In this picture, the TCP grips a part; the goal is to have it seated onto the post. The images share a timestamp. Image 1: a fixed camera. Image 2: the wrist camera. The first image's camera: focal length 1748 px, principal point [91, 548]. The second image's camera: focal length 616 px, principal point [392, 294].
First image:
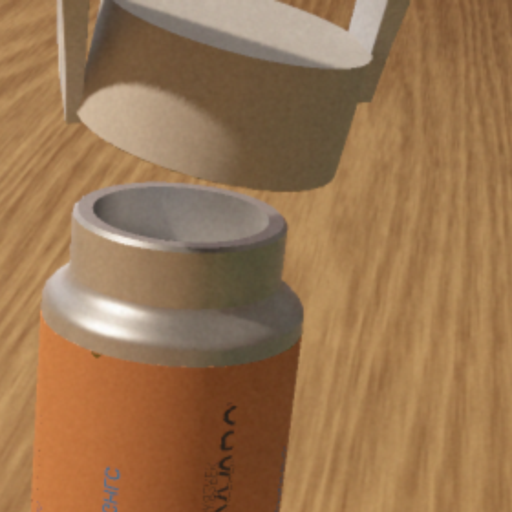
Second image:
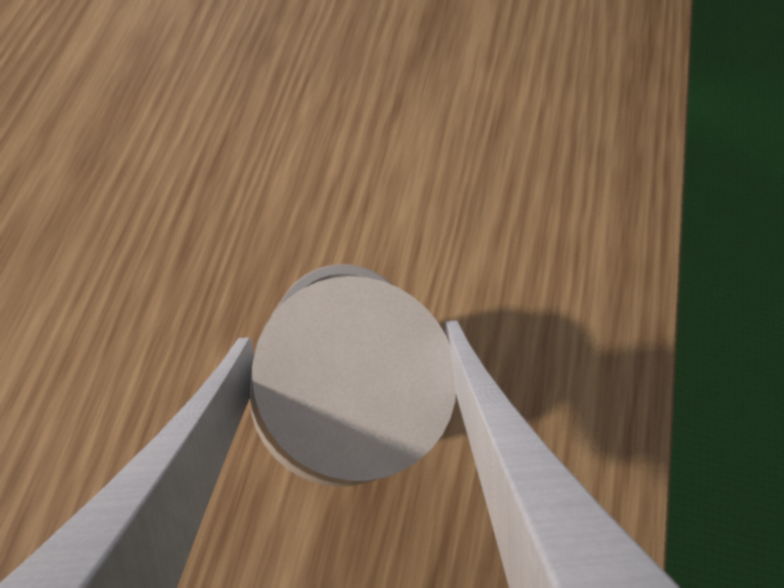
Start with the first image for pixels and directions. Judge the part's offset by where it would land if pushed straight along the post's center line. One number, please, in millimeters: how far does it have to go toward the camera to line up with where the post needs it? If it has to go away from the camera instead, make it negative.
-26 mm
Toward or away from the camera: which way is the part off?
Toward the camera
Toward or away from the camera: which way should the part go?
Away from the camera
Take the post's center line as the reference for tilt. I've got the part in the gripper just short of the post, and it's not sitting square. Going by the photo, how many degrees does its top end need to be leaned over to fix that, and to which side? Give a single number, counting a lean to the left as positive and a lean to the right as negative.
9.9°
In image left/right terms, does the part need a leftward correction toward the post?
Yes
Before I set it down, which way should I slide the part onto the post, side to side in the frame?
Left
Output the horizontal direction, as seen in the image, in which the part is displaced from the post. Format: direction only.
right
